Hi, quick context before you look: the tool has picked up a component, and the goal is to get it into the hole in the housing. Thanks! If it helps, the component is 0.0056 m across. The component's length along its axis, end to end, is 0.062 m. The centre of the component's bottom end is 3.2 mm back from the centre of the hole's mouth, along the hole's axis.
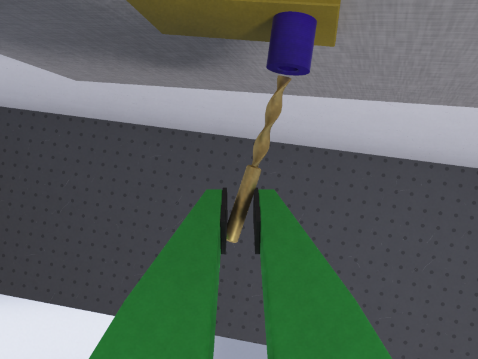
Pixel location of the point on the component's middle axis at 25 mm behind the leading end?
(262, 142)
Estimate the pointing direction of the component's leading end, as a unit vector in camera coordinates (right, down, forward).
[0.32, -0.95, 0.03]
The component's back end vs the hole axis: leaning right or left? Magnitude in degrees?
10° left
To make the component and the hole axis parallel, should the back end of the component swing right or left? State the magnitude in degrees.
10° right
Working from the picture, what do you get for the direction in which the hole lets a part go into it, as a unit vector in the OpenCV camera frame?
[0.14, -0.99, -0.02]
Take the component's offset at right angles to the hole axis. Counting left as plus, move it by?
-0.8 mm
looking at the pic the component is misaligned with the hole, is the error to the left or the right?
to the left
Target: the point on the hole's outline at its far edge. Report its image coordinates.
(287, 72)
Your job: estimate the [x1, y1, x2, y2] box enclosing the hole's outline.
[278, 66, 297, 72]
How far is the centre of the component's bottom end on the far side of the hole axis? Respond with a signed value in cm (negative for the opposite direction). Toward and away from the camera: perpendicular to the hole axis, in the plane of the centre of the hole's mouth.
-0.10
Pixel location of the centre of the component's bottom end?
(284, 77)
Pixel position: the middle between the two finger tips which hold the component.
(240, 202)
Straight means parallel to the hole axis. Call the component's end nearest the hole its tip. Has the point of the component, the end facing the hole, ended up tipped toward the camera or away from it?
Away from it
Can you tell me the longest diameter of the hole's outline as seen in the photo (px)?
20
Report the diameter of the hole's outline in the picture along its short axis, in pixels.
5
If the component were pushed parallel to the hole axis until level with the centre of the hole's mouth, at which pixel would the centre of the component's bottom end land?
(285, 68)
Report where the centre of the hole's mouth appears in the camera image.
(287, 69)
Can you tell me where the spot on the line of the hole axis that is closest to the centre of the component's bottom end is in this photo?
(286, 78)
